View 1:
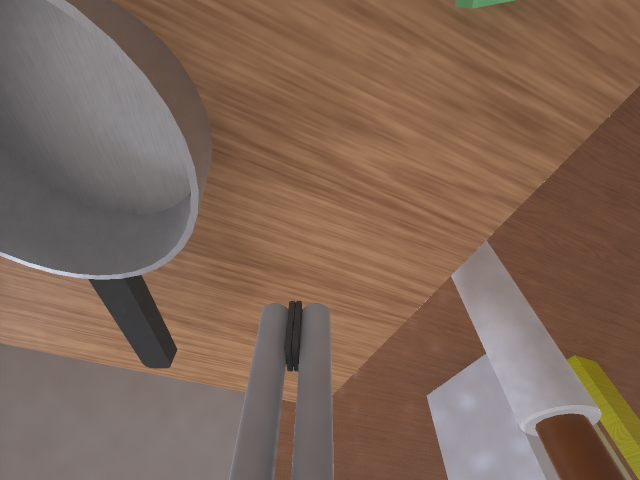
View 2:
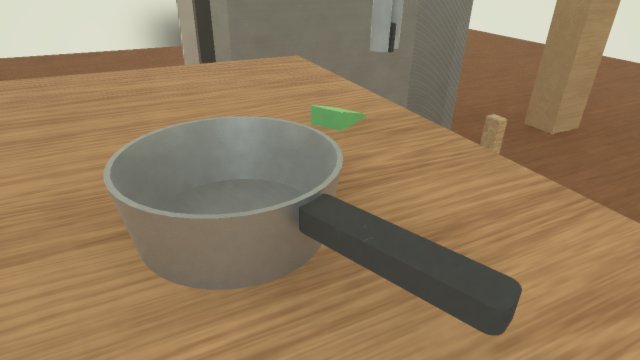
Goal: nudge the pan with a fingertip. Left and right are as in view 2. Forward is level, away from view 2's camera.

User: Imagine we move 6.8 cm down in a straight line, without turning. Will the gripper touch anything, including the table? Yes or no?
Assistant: No
